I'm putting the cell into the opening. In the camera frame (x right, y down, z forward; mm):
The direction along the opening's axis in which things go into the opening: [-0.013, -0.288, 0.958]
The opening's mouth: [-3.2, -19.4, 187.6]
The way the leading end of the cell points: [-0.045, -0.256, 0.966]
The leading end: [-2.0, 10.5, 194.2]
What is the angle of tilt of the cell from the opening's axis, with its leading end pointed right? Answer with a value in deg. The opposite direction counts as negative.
-2
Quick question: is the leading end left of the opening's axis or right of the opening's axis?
right
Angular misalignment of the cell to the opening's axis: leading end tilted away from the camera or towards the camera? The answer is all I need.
away
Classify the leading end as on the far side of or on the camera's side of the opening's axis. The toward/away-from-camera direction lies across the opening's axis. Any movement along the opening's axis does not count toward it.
far side
